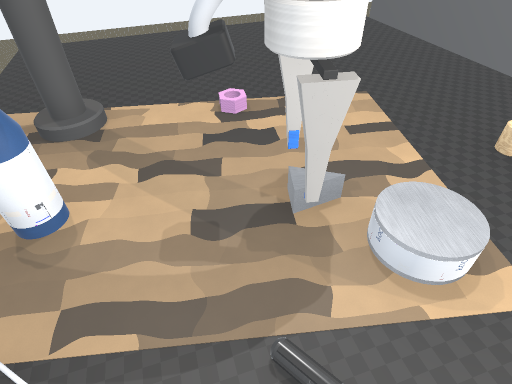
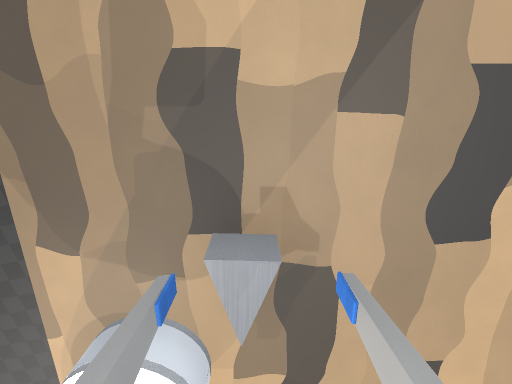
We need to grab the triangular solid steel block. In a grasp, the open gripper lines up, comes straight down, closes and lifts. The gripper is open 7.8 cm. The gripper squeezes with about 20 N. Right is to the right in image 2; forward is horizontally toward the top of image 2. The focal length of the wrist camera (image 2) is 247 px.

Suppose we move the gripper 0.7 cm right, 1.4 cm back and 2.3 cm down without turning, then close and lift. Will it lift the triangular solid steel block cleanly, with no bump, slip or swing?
Yes.

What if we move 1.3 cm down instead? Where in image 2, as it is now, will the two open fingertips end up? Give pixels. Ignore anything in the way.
(183, 267) and (328, 265)

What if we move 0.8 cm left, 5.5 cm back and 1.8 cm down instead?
(180, 341) and (306, 339)

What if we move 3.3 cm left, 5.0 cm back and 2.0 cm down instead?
(139, 332) and (265, 331)

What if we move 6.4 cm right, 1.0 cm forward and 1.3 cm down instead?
(304, 249) and (451, 248)

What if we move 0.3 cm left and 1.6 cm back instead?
(173, 310) and (327, 308)
